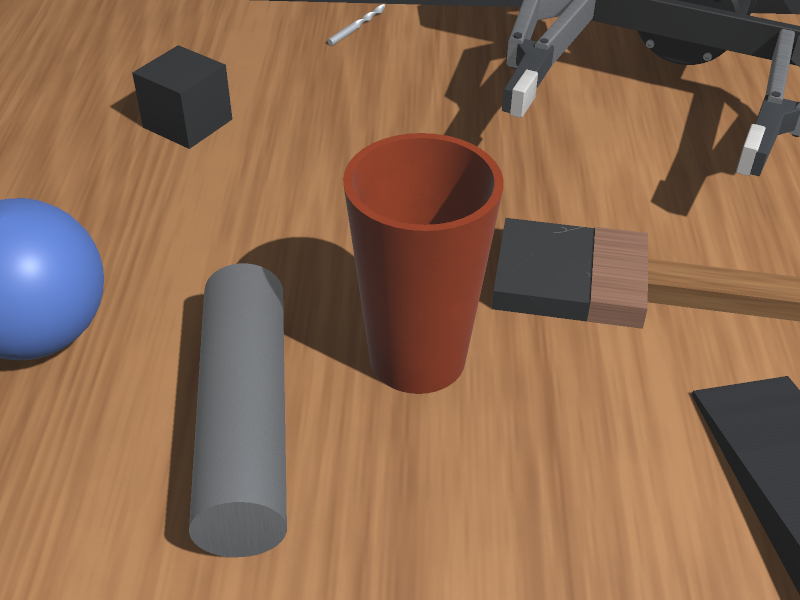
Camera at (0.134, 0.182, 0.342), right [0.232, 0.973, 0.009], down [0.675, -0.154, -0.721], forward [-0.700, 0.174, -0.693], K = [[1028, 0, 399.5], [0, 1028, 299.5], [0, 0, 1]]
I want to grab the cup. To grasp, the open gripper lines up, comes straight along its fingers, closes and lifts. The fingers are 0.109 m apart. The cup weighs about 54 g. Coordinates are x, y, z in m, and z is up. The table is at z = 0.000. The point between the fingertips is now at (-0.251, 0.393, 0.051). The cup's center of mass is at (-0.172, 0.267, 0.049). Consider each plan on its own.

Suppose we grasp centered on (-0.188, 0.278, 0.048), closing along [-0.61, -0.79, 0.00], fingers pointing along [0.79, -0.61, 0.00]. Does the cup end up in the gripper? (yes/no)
no

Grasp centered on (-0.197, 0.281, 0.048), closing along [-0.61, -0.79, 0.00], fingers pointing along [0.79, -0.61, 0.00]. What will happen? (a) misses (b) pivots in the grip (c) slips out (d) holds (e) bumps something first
a

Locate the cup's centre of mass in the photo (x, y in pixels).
(420, 277)

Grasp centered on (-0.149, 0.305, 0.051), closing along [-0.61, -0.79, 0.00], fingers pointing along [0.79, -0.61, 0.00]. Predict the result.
A finger hits the cup on the way in.

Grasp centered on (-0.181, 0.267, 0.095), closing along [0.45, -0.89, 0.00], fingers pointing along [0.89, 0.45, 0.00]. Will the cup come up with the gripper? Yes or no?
Yes

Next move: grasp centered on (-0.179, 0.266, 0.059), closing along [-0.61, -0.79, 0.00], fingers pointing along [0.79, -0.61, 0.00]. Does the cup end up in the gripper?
Yes

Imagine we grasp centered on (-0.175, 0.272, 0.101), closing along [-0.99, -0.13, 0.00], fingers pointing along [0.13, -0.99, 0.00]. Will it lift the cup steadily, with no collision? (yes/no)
yes

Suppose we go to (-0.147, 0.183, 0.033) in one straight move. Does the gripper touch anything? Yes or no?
Yes

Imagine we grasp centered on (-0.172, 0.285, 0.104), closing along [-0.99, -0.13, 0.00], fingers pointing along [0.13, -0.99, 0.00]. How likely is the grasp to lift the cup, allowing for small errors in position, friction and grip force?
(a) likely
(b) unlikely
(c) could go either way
b

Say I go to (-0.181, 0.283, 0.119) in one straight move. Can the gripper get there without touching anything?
Yes

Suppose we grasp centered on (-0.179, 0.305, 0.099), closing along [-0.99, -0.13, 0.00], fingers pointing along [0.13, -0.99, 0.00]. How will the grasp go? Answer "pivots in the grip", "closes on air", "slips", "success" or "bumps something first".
closes on air

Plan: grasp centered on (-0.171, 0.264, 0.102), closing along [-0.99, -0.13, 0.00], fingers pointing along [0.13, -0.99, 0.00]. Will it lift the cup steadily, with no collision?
Yes.

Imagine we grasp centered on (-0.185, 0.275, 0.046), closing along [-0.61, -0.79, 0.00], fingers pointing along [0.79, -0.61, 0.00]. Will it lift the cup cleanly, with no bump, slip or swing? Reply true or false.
false
